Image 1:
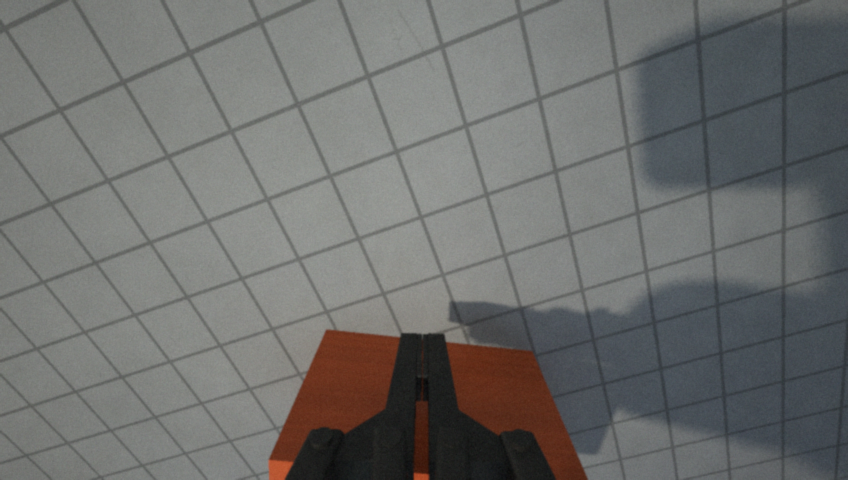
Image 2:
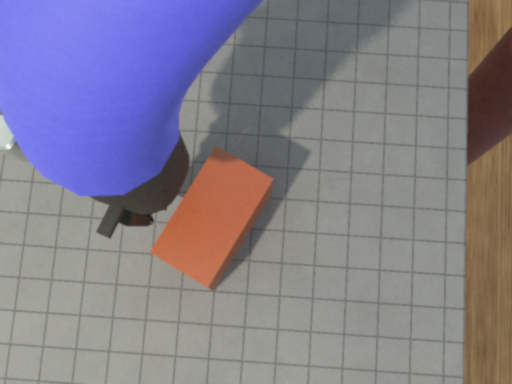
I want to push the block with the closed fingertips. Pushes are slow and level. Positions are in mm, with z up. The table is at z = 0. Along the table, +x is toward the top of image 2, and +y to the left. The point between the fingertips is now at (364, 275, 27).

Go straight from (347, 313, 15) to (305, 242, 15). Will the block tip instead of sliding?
No.
